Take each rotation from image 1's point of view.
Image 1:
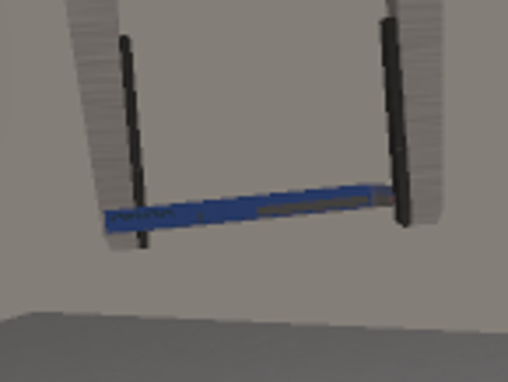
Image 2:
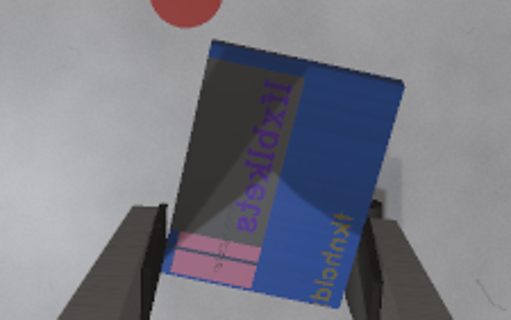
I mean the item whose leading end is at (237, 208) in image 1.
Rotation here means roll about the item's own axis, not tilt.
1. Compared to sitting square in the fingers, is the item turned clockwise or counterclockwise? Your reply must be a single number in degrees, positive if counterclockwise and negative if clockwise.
+1
